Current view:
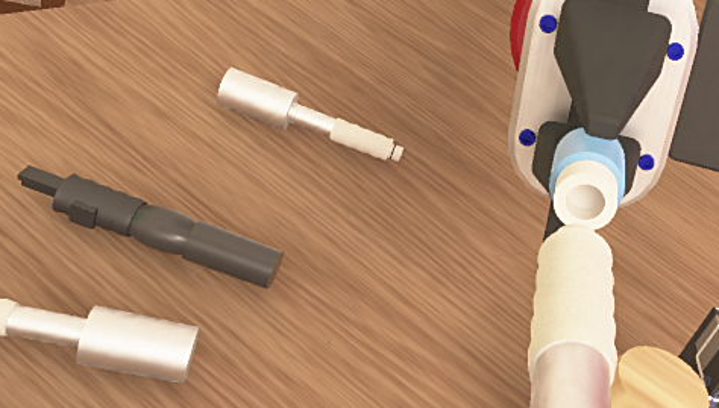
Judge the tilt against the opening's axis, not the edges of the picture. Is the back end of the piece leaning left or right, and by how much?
Right, 2°

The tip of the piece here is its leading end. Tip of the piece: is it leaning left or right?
Left.

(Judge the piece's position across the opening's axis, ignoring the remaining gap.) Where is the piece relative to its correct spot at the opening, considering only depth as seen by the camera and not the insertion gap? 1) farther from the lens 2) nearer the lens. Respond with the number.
2
